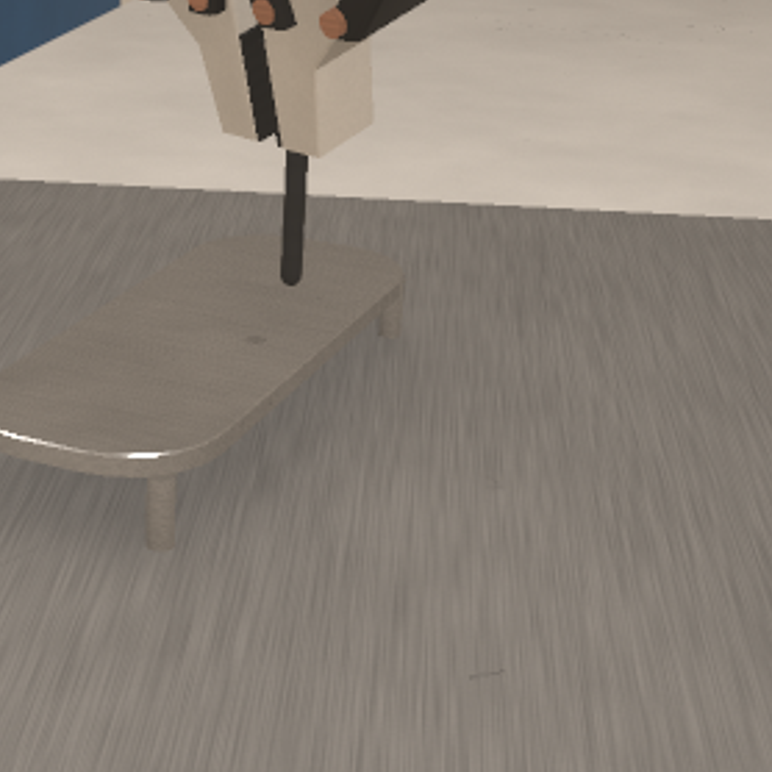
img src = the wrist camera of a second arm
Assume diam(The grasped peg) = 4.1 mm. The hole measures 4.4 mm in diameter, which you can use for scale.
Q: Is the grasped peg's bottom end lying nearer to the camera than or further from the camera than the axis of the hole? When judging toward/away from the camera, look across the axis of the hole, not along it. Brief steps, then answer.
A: Lower end at (290, 285), hole at (254, 339)
Gap along the axis ≈ 14.5 mm
Pushed straight in, it lands at (287, 357)
Its miss has a component of 16.6 px nearer to the camera
Scale that way ≈ 1.87 px/mm
Offset = 16.6 / 1.87 = 8.9 mm
Answer: nearer

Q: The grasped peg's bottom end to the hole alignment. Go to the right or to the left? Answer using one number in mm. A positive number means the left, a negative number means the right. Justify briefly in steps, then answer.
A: Lower end at (290, 285), hole at (254, 339)
Gap along the axis ≈ 14.5 mm
Pushed straight in, it lands at (287, 357)
Its miss has a component of 33.1 px to the right
Scale that way ≈ 5.19 px/mm
Offset = 33.1 / 5.19 = 6.4 mm
Answer: 6.4

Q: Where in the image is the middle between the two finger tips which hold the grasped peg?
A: (297, 126)

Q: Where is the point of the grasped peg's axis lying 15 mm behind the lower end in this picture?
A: (294, 207)

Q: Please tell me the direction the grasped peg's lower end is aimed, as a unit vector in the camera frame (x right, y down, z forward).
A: [-0.01, 0.90, 0.44]

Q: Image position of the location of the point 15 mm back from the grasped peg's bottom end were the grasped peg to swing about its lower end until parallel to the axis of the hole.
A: (294, 207)

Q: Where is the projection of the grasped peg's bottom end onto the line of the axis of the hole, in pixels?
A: (257, 268)
